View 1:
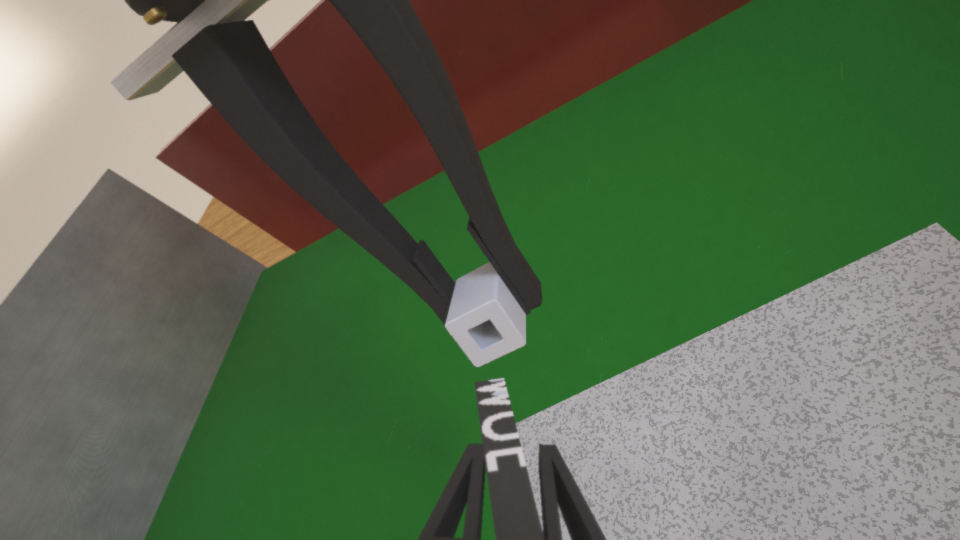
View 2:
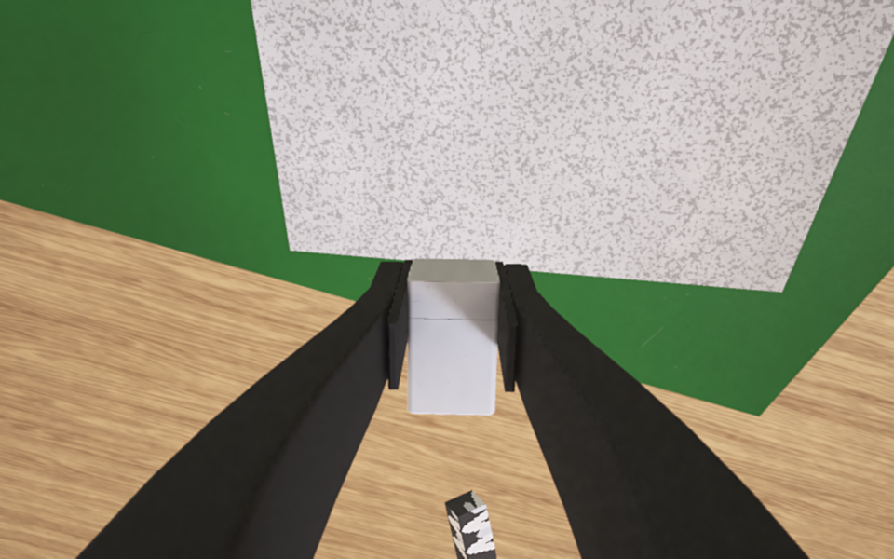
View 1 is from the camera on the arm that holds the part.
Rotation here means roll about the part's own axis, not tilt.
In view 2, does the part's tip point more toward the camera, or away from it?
Toward
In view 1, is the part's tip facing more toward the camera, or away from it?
Away
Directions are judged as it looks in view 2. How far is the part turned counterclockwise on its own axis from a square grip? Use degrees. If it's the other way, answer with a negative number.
-6
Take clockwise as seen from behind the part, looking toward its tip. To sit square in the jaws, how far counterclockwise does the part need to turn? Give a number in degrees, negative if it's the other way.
-6
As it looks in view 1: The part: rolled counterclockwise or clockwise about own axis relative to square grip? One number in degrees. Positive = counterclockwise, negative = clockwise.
6
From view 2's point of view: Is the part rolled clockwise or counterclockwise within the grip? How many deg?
Clockwise, 6°
